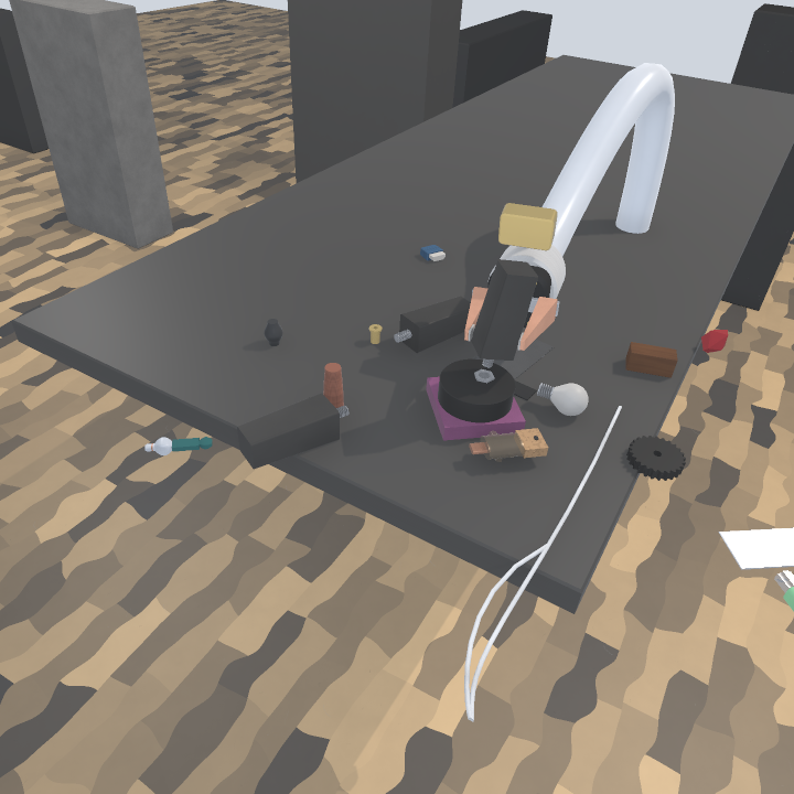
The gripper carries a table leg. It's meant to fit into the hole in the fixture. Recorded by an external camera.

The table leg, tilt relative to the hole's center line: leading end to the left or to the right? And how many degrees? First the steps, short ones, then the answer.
Leading end at (487,364)
50 mm back along its center line: (501,318)
If it were straight, that would be at (494,319)
The difference has a component of 7.3 px to the right
At about 1.12 px/mm, that's 7.3 / 1.12 = 6.5 mm
Its back end leans asin(6.5 / 50) = 7° that way, so its leading end points to the left
Answer: left, 7°
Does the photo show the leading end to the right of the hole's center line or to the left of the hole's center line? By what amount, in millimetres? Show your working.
Leading end at (487,364), hole at (484,375)
Gap along the axis ≈ 9.5 mm
Pushed straight in, it lands at (485,373)
Its miss has a component of 1.0 px to the right
Scale that way ≈ 1.06 px/mm
Offset = 1.0 / 1.06 = 0.9 mm
Answer: right, 0.9 mm
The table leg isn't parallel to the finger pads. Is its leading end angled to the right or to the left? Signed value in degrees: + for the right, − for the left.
-11
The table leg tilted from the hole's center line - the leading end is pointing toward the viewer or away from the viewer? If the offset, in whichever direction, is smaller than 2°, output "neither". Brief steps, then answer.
Leading end at (487,364)
50 mm back along its center line: (501,318)
If it were straight, that would be at (494,319)
The difference has a component of 2.1 px away from the viewer
At about 0.58 px/mm, that's 2.1 / 0.58 = 3.6 mm
Its back end leans asin(3.6 / 50) = 4° that way, so its leading end points toward the viewer
Answer: toward
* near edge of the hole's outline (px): (483,378)
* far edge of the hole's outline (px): (484,372)
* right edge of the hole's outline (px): (489,376)
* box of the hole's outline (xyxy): [478, 371, 489, 378]
